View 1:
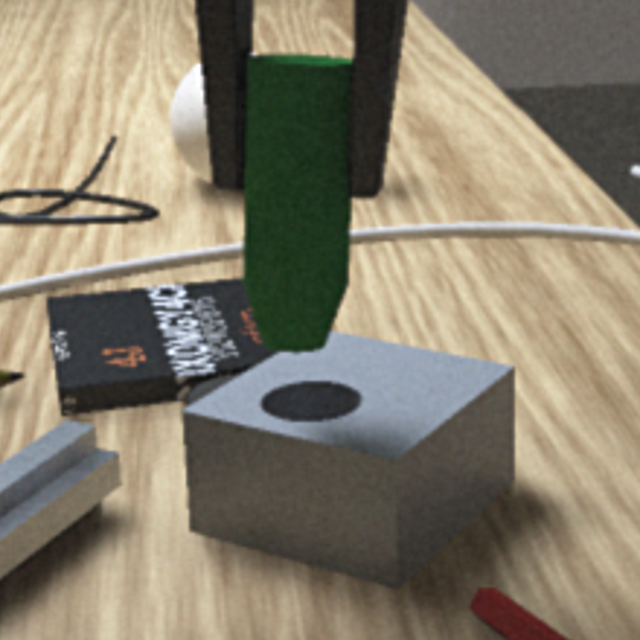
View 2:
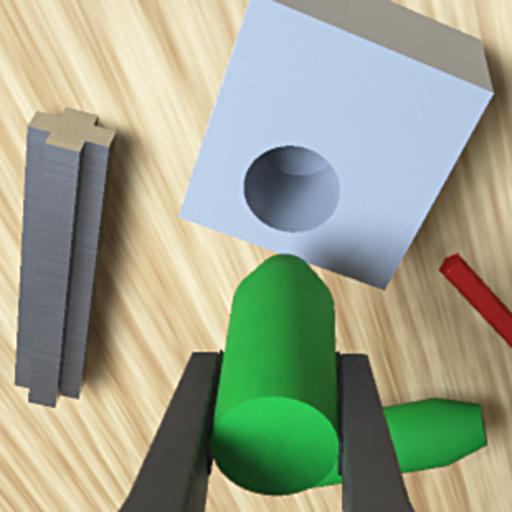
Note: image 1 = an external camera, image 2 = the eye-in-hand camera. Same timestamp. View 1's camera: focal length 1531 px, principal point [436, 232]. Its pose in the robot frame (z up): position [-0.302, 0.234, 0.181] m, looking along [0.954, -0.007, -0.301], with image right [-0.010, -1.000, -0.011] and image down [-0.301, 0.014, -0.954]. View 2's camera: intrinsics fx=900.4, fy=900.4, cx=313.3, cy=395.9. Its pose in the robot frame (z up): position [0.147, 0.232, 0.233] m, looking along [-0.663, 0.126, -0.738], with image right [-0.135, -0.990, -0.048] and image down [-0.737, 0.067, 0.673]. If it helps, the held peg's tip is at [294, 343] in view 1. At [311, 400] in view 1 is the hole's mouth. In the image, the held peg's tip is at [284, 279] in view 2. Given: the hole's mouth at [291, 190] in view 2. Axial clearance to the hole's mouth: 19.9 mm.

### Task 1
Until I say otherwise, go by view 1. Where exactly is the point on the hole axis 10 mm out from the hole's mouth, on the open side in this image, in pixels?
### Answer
[309, 362]
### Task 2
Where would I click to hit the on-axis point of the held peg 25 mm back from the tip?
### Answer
[297, 236]
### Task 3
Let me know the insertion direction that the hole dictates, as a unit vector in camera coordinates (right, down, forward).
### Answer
[0.01, 0.95, 0.30]
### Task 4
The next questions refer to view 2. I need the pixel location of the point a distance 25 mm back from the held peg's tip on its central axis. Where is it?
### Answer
[281, 334]
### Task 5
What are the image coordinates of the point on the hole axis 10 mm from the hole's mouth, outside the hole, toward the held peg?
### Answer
[289, 211]
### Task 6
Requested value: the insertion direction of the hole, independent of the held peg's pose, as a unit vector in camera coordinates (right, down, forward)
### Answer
[0.05, -0.67, 0.74]
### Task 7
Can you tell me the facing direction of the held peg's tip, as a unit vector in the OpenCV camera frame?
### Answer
[0.00, -0.59, 0.81]
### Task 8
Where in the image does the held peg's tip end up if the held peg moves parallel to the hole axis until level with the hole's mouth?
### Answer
[290, 235]
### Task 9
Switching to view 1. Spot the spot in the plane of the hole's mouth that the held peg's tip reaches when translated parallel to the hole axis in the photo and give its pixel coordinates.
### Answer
[297, 423]
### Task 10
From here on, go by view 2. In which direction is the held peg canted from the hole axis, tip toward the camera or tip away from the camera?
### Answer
Away
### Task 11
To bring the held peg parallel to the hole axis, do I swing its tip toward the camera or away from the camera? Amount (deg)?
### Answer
6° toward
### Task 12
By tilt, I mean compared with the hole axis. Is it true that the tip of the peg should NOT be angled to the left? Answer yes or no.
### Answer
yes
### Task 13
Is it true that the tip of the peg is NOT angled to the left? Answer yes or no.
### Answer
no
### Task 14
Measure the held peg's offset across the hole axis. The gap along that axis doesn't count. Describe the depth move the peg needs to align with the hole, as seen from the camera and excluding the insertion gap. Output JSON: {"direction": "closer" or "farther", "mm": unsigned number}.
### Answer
{"direction": "closer", "mm": 13.2}
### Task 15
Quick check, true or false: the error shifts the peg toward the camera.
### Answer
False
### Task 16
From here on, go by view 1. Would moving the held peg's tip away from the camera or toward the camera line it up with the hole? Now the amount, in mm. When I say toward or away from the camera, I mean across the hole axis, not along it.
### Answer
12.8 mm away
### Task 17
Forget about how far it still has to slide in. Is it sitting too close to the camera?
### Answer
Yes
